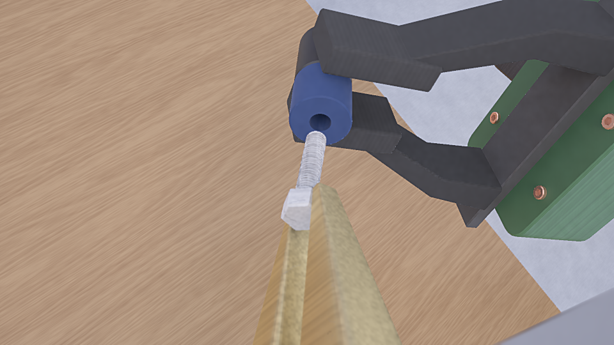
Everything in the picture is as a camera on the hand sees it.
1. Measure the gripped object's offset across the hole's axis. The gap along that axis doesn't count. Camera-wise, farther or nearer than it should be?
Nearer
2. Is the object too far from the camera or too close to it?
Too close to the camera, by 5.6 mm.
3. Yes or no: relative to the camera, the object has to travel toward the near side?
No
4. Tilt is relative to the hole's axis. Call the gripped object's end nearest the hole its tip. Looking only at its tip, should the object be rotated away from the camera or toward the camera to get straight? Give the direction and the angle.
Toward the camera, 3°
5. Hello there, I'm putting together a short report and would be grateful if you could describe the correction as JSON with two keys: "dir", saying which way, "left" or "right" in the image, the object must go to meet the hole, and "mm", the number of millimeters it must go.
{"dir": "right", "mm": 0.7}
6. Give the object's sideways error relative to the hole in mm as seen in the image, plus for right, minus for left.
-0.7 mm
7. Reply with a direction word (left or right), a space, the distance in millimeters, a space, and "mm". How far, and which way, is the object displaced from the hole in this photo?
left 0.7 mm
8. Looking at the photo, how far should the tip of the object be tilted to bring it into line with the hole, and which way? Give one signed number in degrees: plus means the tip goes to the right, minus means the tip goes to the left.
-4°
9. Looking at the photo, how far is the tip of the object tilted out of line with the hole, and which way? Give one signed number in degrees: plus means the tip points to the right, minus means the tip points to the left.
4°
